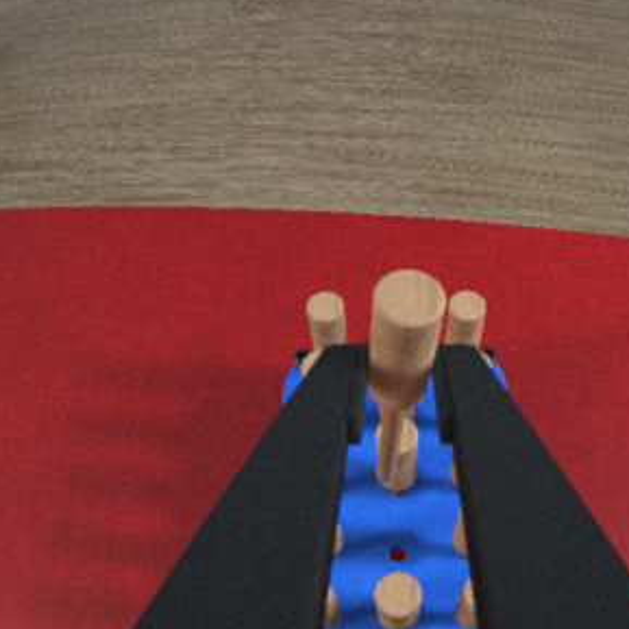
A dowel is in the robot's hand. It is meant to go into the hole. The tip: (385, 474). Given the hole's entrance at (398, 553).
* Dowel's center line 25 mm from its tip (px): (392, 427)
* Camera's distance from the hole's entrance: 19.2 cm
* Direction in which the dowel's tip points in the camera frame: [-0.07, 0.52, 0.85]
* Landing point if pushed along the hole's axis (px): (388, 529)
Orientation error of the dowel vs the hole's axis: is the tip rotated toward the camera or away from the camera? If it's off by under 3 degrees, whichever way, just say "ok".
ok
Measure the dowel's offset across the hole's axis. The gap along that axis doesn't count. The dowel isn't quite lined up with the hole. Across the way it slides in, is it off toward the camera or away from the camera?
away
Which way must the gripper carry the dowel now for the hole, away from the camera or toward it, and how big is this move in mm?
Toward the camera, 7.6 mm.
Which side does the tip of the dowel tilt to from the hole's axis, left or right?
Left
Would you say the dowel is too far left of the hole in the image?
Yes
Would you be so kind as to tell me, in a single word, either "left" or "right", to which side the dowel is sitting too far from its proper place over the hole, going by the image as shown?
left
